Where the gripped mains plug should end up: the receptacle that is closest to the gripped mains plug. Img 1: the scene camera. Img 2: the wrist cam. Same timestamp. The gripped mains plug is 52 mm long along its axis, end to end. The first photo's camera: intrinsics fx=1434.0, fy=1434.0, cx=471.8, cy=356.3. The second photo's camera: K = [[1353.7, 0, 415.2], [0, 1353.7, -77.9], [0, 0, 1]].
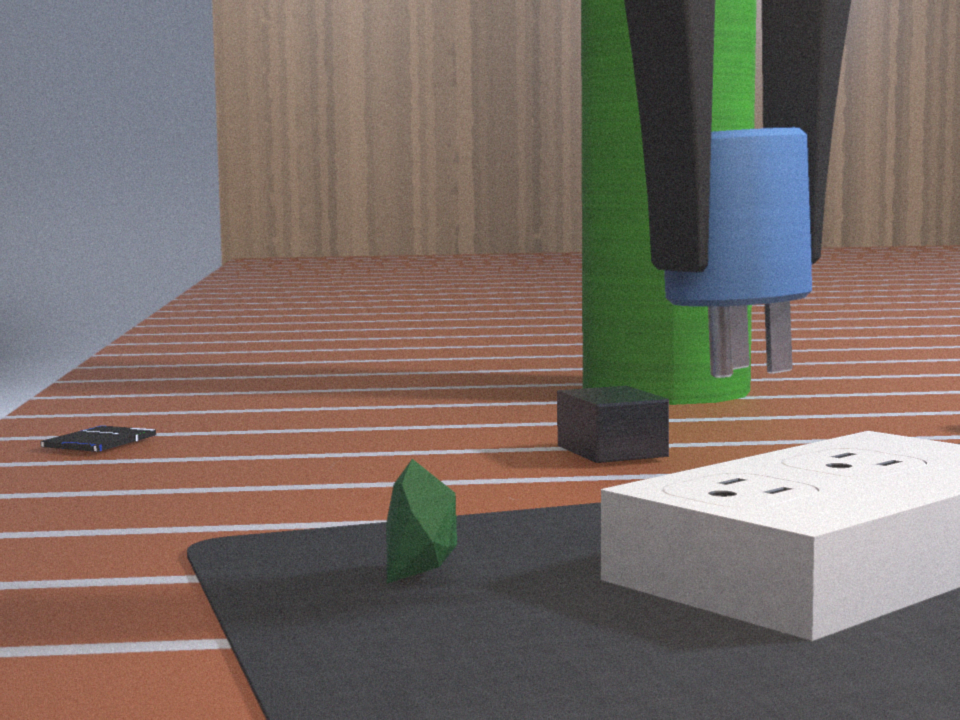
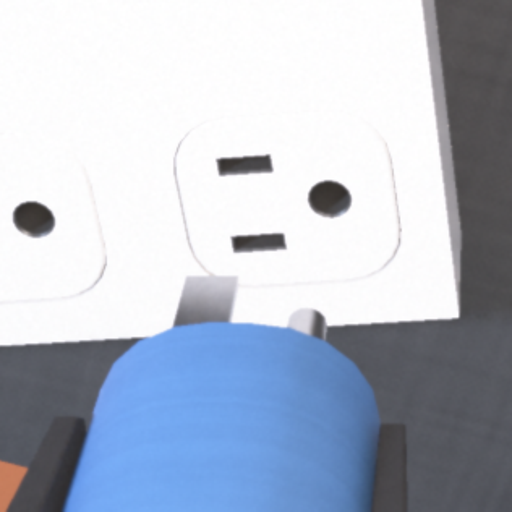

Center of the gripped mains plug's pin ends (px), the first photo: (741, 373)
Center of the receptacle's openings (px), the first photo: (739, 489)
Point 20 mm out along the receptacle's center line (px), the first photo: (740, 399)
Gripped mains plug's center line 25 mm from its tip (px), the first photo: (736, 257)
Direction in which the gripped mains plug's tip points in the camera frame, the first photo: [0.06, 0.99, 0.11]
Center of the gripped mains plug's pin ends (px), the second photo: (259, 320)
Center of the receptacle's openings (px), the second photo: (288, 202)
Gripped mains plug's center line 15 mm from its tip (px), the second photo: (242, 411)
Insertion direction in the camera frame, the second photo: [0.05, -0.37, 0.93]
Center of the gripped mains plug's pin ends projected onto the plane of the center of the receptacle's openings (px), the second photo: (287, 201)
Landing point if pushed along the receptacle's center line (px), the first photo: (740, 489)

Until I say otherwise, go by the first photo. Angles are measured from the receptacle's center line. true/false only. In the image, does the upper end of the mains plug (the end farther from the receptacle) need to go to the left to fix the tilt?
false

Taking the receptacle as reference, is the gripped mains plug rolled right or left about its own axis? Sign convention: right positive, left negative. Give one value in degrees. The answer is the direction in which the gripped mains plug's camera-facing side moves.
-5

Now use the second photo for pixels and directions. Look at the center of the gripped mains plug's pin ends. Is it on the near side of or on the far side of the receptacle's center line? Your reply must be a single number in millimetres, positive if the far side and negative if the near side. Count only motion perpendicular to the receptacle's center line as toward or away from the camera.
-0.1
